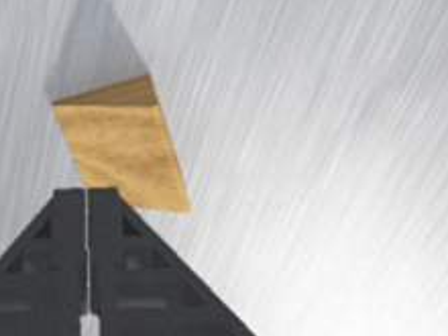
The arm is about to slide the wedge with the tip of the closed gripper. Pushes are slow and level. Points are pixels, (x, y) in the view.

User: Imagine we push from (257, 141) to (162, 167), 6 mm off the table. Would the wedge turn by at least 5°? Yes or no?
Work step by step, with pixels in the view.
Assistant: In the view, it goes mostly left.
The center of mass is at (133, 147).
The push's line passes below the center of mass.
Pushing left, below the center of mass, turns it clockwise.
Answer: Yes
